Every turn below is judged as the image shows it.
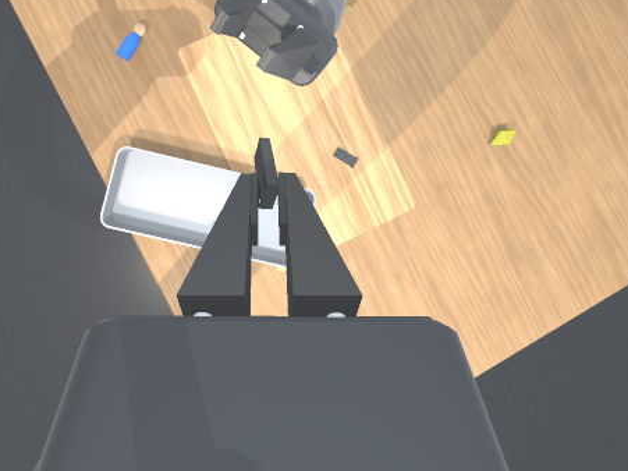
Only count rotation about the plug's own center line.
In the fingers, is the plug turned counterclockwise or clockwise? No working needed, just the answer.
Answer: Clockwise

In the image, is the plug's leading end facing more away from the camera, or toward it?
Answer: Away
